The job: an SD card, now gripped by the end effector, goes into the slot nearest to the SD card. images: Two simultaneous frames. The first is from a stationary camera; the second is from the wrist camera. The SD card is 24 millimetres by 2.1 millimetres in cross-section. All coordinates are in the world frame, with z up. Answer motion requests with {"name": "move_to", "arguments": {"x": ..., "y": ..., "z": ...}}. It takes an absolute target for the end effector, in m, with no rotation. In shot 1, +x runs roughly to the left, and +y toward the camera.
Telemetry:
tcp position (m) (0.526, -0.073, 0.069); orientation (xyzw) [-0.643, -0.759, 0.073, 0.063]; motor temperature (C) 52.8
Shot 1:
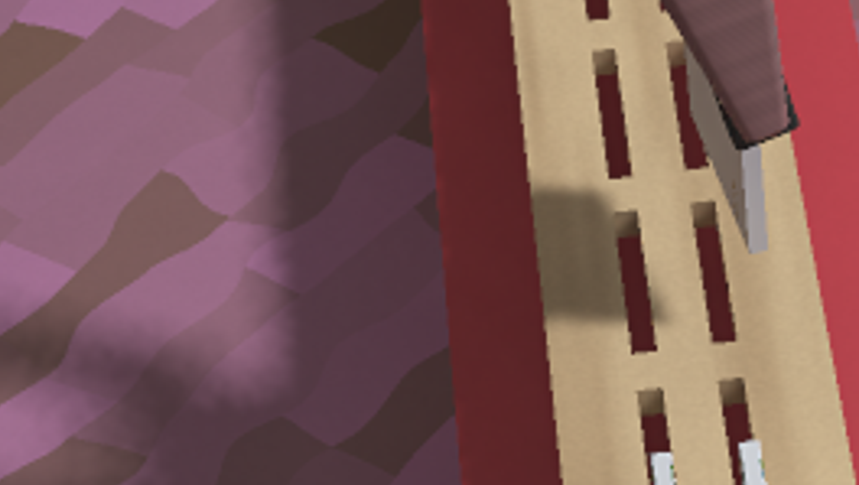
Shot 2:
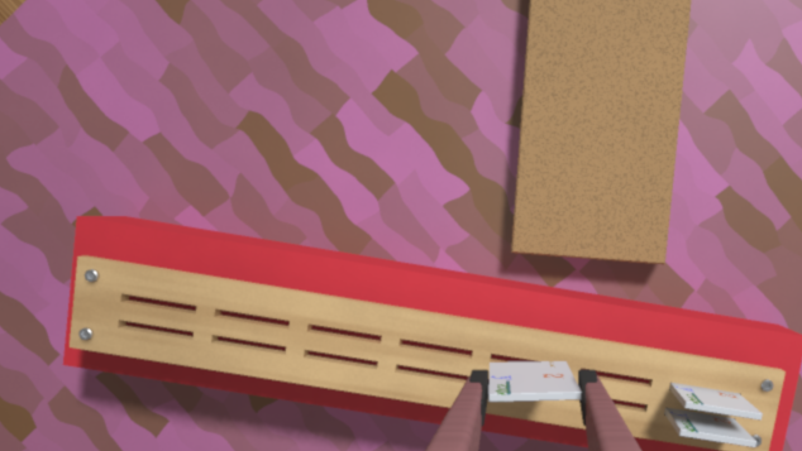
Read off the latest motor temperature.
52.8 C
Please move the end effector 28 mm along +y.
{"name": "move_to", "arguments": {"x": 0.526, "y": -0.045, "z": 0.069}}
